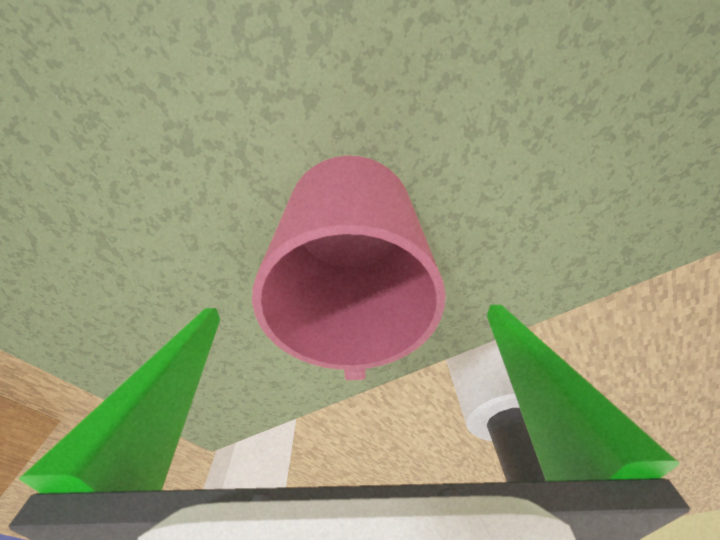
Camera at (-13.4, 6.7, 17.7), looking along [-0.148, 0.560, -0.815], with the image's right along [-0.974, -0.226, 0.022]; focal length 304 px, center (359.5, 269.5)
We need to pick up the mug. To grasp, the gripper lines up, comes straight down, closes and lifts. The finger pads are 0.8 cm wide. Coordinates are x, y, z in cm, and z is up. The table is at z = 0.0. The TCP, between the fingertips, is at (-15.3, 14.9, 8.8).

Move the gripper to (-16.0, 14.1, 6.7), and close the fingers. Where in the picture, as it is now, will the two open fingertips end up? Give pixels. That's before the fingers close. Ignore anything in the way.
(251, 270) and (493, 267)

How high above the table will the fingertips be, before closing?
6.7 cm

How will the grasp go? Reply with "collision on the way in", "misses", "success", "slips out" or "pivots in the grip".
success
